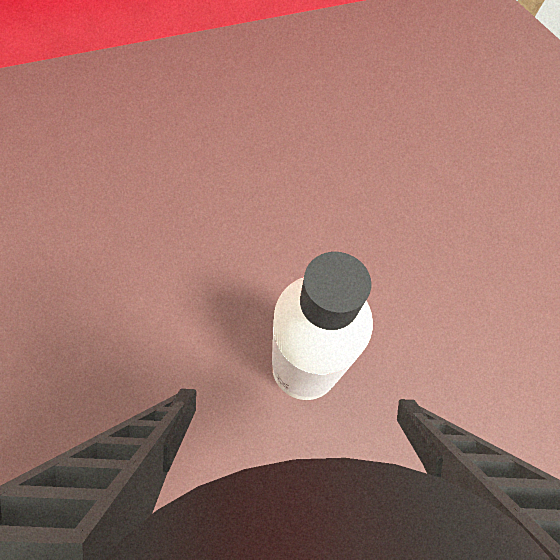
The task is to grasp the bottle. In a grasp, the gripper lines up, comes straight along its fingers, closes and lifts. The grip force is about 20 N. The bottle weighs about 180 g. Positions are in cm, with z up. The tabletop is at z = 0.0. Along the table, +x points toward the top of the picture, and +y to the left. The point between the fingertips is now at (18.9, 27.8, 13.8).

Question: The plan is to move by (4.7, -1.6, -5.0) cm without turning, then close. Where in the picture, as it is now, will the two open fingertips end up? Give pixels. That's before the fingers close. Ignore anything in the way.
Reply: (249, 325) and (386, 332)

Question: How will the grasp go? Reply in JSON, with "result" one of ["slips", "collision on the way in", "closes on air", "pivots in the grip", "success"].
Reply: {"result": "success"}

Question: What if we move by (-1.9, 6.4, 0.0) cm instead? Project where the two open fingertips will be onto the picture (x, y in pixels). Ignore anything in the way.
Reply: (7, 456) and (224, 466)

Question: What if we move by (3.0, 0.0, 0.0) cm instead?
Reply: (203, 323) and (387, 332)

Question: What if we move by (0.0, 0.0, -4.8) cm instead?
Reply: (213, 415) and (367, 422)

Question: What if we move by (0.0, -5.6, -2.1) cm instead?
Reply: (334, 408) and (509, 416)

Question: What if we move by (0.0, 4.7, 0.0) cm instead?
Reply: (68, 399) and (272, 409)

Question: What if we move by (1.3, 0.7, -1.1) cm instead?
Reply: (186, 371) and (367, 380)

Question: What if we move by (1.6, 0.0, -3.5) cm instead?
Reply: (212, 376) and (369, 384)

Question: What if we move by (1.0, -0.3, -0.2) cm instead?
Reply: (208, 375) and (400, 385)
